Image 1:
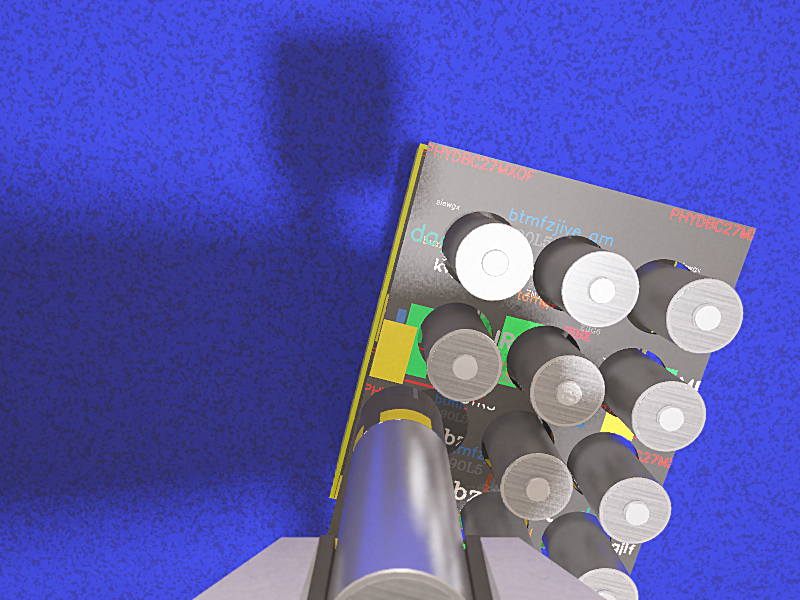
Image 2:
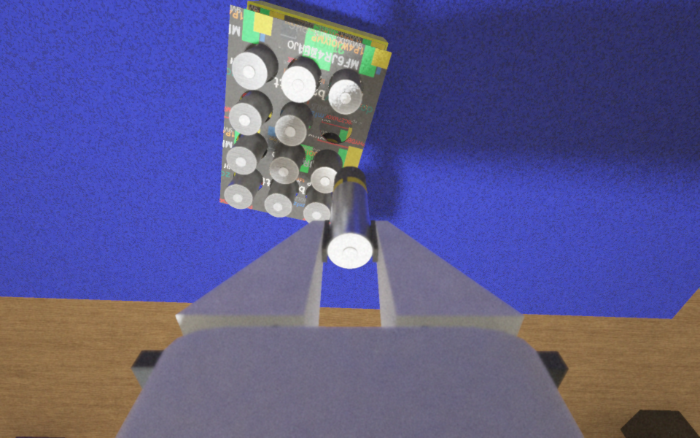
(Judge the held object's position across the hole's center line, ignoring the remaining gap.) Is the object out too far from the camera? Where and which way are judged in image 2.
Yes
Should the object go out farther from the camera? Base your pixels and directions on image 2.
No
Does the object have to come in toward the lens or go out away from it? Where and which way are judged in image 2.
in
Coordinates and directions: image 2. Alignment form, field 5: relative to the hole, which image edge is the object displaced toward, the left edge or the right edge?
Right edge
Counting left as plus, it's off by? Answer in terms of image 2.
-10.0 mm
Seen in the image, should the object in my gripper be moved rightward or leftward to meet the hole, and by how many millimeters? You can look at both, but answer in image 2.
Leftward, 10.0 mm
